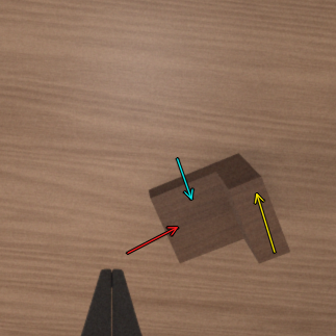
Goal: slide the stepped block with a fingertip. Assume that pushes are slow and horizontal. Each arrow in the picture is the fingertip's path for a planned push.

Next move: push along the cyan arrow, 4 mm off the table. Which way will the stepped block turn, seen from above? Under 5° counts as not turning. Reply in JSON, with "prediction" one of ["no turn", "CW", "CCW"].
{"prediction": "CCW"}
